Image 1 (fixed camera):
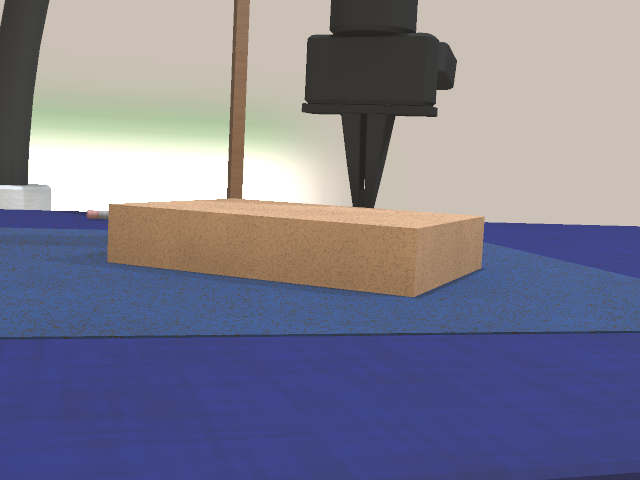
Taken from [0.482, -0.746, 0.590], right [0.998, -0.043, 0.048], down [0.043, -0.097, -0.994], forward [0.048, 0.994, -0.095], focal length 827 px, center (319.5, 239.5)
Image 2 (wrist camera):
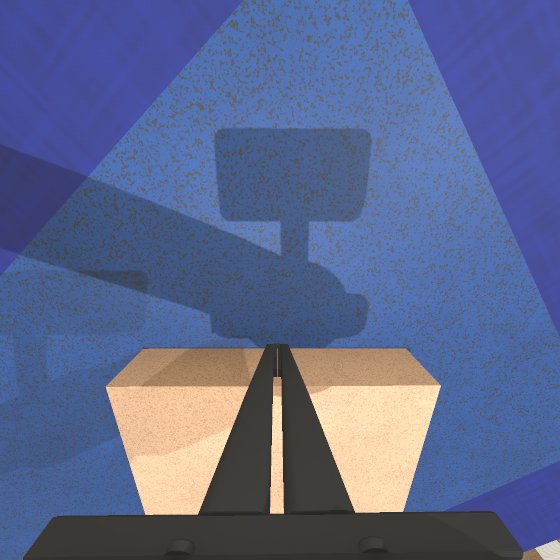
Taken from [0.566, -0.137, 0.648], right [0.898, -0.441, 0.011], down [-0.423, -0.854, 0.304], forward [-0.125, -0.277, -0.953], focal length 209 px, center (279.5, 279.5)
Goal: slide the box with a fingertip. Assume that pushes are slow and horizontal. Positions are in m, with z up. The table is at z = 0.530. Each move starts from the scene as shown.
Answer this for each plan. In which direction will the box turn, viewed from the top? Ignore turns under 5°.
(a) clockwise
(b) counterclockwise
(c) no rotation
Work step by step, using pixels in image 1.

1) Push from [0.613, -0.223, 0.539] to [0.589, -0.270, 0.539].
Center of mass: [306, 237]
Path: [484, 249] to [464, 256]
Looking along the push, its line passes 0.082 m left of the center of mass.
Pushing on the left turns it clockwise.
Answer: a

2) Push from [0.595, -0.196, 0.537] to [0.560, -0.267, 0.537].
Center of mass: [306, 237]
Path: [448, 245] to [413, 255]
Looking along the push, its line passes 0.054 m left of the center of mass.
Pushing on the left turns it clockwise.
Answer: a

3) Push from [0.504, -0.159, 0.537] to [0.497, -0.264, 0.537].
Center of mass: [306, 237]
Path: [312, 235] to [306, 251]
The line of the push goes through the center of mass.
That leaves almost no lever to turn it.
Answer: c

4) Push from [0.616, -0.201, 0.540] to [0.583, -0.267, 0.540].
Center of mass: [306, 237]
Path: [481, 244] to [452, 253]
Looking along the push, its line passes 0.075 m left of the center of mass.
Pushing on the left turns it clockwise.
Answer: a

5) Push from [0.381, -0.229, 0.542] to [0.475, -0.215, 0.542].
Center of mass: [306, 237]
Path: [119, 228] to [270, 233]
Looking along the push, its line passes 0.061 m left of the center of mass.
Pushing on the left turns it clockwise.
Answer: a

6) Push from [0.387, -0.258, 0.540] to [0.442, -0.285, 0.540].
Center of mass: [306, 237]
Path: [119, 237] to [208, 246]
Looking along the push, its line passes 0.035 m right of the center of mass.
Pushing on the right turns it counterclockwise.
Answer: b
